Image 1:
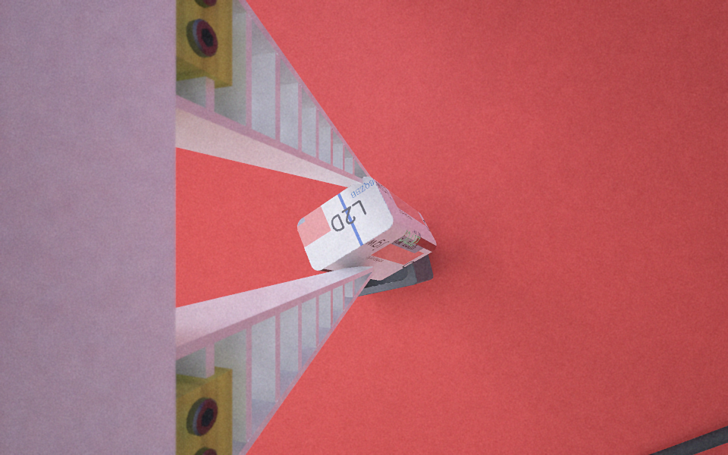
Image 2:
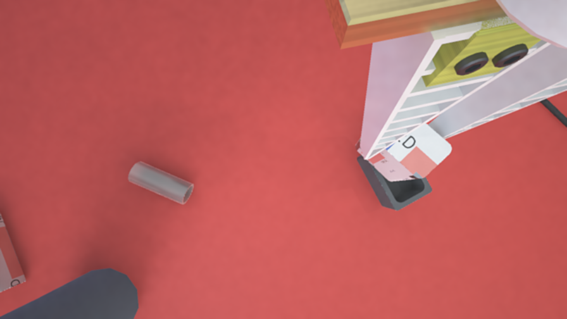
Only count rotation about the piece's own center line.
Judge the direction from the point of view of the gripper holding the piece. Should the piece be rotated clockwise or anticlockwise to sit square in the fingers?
Clockwise

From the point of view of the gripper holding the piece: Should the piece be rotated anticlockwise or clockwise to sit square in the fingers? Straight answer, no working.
Clockwise

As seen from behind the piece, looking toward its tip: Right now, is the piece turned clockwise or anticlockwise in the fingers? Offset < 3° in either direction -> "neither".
Anticlockwise
